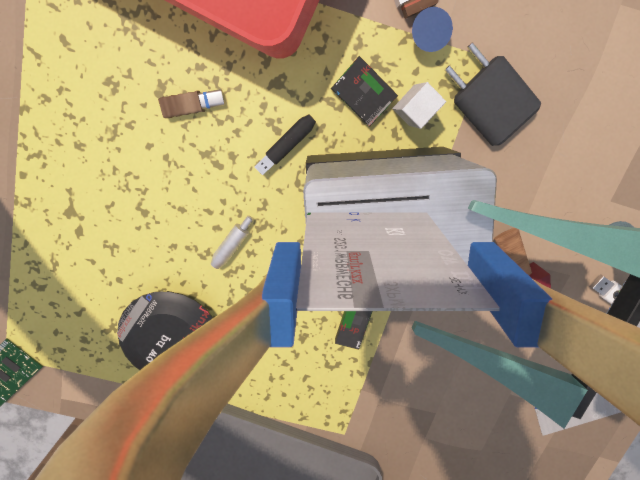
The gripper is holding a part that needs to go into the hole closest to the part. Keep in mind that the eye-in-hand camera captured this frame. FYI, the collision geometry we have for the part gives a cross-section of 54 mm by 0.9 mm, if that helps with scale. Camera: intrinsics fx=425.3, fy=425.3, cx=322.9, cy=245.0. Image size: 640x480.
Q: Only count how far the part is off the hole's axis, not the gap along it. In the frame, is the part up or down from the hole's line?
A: It's down from the line in the frame.

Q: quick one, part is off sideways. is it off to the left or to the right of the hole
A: to the left

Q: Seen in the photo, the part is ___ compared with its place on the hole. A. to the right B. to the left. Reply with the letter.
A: B

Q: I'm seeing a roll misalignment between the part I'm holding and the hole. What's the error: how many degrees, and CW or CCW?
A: 4° CW

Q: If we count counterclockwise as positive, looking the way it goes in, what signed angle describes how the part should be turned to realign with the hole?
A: 4°

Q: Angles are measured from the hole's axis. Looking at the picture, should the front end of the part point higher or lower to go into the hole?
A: lower
